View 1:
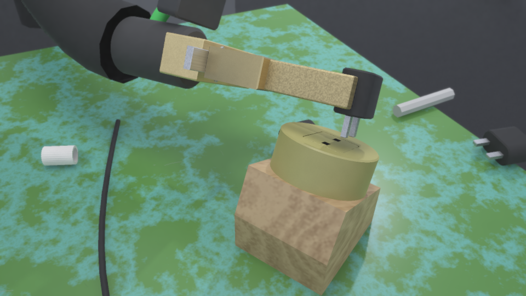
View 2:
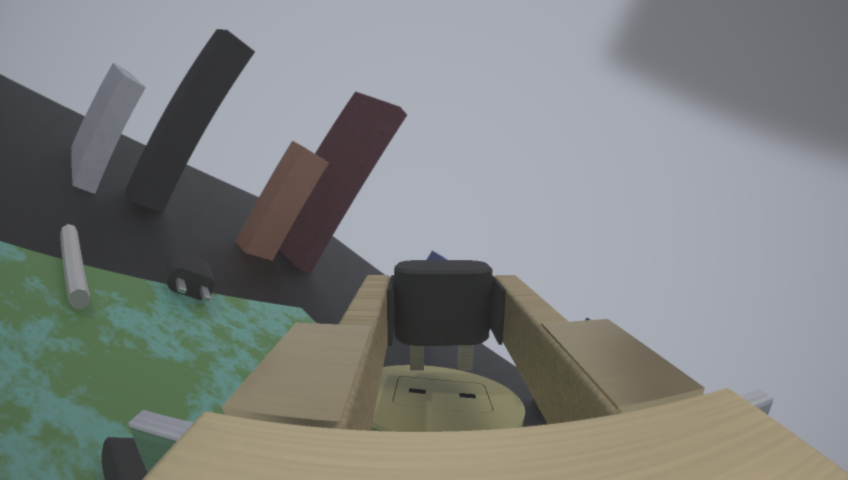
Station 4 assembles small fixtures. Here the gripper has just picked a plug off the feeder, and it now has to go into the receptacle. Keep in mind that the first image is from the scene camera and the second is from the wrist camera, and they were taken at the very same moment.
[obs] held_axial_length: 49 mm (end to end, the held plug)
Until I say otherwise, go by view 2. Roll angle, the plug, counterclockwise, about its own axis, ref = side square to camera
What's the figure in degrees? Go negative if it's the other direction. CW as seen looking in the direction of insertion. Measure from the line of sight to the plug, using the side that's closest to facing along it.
4
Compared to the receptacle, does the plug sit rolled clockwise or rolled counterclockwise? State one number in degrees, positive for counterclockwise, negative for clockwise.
3
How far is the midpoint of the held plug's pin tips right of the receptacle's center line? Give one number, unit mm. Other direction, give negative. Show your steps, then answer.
Tip at (441, 368), receptacle at (442, 393)
Gap along the axis ≈ 7.8 mm
Pushed straight in, it lands at (439, 384)
Its miss has a component of 4.7 px left
Scale that way ≈ 2.23 px/mm
Offset = 4.7 / 2.23 = 2.1 mm
Answer: -2.1
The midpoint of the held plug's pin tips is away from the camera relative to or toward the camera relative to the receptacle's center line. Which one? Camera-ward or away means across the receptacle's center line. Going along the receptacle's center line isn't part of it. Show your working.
View 2: tip at (441, 368), receptacle at (442, 393)
View 1: tip at (348, 137), receptacle at (331, 141)
Let g be the gap along the axis, d the offset away from view 2's camera, and s the offset to the right in view 2
s ≈ -2.1 mm
In view 2 it looks 11.3 mm out along the axis: 0.92 g + 0.4 d = 11.3
In view 1 it looks 10.5 mm across the axis (right is positive): 0.92 d - 0.39 s = 10.5
Solving: g = 7.7 mm, d = 10.5 mm
Answer: Away
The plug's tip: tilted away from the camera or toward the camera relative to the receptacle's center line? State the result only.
Away
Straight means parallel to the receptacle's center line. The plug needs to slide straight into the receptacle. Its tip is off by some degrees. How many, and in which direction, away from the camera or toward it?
8 degrees, away from the camera.
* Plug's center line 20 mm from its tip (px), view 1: (354, 110)
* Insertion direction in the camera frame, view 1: [-0.26, 0.92, 0.29]
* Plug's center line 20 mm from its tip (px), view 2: (442, 328)
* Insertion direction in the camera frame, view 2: [-0.11, 0.99, -0.01]
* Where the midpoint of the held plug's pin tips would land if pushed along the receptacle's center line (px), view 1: (344, 146)
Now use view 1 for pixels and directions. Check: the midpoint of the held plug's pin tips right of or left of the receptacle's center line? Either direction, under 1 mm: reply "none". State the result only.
Right
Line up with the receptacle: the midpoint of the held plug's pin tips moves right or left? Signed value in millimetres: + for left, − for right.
10.6
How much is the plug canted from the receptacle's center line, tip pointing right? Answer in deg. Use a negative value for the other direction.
5
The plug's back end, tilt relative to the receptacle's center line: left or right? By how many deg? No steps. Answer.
Left, 5°
